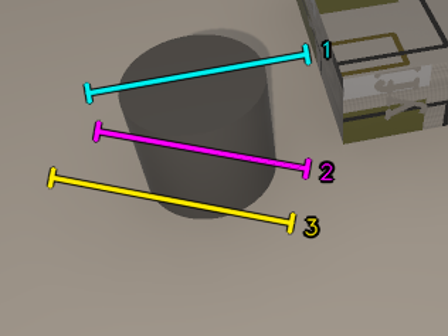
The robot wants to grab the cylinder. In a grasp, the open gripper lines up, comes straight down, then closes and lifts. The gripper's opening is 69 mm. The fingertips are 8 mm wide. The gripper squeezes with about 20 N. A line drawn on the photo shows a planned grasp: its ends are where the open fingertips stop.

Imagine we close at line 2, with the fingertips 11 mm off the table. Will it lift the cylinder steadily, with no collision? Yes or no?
Yes
